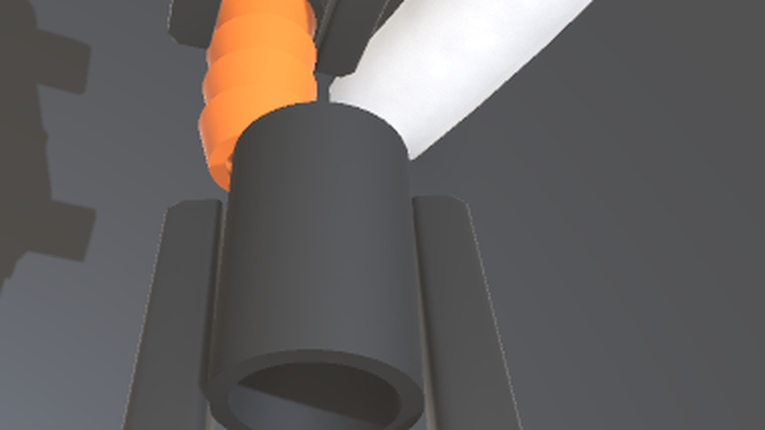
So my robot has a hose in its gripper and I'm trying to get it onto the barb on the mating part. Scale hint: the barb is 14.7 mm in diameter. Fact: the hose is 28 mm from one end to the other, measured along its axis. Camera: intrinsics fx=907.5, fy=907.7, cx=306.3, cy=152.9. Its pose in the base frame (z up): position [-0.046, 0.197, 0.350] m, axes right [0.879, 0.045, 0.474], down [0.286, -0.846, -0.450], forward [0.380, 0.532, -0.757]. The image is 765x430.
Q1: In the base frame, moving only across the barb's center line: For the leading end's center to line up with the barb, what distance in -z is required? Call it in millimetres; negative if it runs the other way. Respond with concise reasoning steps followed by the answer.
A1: Move right ≈ -7.2 mm, along [0.89, 0.05, 0.45]
Move away from the camera ≈ 7.3 mm, along [0.45, -0.20, -0.87]
z: -7.2 × 0.45 + 7.3 × -0.87 = -9.6 mm
So: 9.6

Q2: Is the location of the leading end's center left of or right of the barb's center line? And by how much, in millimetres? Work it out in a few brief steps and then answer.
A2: Leading end at (320, 162), barb at (256, 166)
Gap along the axis ≈ 5.9 mm
Pushed straight on, it lands at (319, 123)
Its miss has a component of 62.4 px right
Scale that way ≈ 8.65 px/mm
Offset = 62.4 / 8.65 = 7.2 mm
So: Right, 7.2 mm

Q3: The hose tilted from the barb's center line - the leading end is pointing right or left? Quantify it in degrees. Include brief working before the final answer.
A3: Leading end at (320, 162)
20 mm back along its center line: (316, 321)
If it were straight, that would be at (324, 319)
The difference has a component of 7.3 px left
At about 10.71 px/mm, that's 7.3 / 10.71 = 0.7 mm
Its rear end leans asin(0.7 / 20) = 2° that way, so its leading end points right
So: Right, 2°

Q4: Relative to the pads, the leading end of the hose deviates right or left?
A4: Right

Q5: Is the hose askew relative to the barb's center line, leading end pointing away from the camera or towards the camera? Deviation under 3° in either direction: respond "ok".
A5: ok

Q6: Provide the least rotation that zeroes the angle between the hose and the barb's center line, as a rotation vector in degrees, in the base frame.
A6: [-2, 0, 1]

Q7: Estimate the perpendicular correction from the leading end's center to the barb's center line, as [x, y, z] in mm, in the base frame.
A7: [-3.1, -1.8, -9.6]

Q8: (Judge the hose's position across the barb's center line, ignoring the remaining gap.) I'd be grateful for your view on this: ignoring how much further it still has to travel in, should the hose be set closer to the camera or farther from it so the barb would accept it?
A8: farther

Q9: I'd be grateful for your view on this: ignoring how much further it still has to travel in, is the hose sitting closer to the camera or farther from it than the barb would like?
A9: closer
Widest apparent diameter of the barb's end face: 96 px
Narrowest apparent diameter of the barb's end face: 65 px
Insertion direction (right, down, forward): [-0.01, -0.72, 0.69]
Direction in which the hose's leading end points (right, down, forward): [0.03, -0.74, 0.67]
